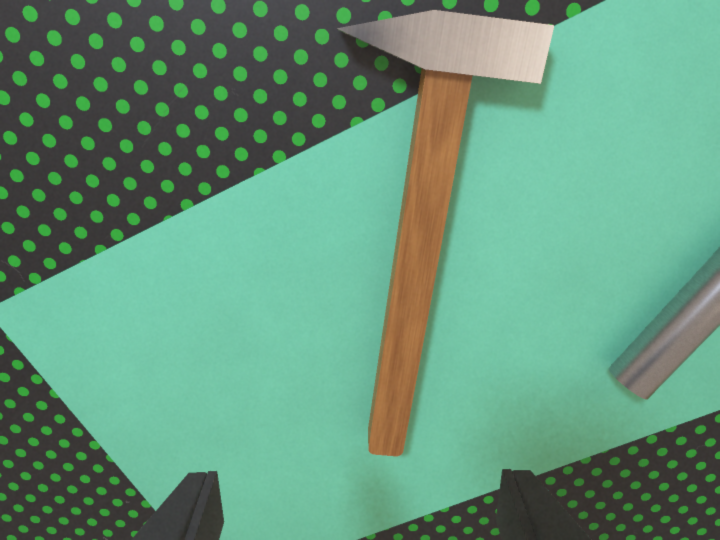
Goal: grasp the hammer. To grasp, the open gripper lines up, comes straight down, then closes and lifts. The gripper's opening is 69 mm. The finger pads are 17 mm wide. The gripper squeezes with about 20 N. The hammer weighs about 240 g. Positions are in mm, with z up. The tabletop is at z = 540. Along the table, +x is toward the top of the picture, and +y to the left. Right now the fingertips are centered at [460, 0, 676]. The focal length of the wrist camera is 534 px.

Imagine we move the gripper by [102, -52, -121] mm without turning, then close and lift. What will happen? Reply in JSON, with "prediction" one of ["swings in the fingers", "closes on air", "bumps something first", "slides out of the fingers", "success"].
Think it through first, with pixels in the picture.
Open fingertips: [403, 51] and [582, 50]
Their height above the table: 15 mm
Way in: a finger hits the hammer at [403, 59].
Answer: {"prediction": "bumps something first"}
